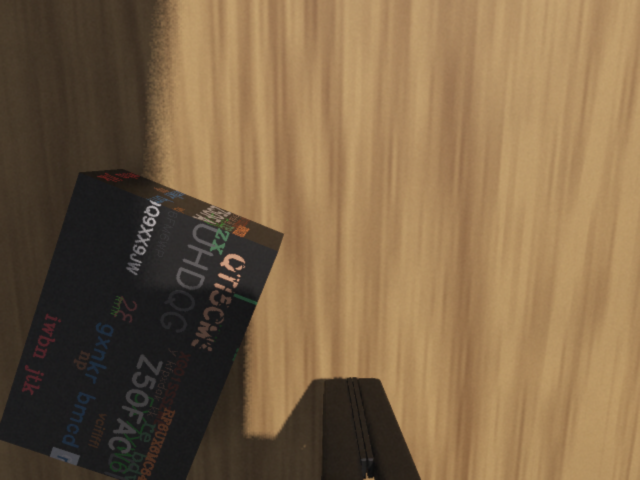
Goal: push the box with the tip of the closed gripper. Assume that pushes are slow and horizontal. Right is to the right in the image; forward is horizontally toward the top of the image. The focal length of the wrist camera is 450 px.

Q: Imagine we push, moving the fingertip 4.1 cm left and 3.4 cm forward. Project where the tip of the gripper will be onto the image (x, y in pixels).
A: (194, 265)

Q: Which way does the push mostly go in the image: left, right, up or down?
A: left

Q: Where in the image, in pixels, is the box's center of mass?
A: (149, 329)

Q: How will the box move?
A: It slides, and turns counterclockwise by about 35° (seen from above).
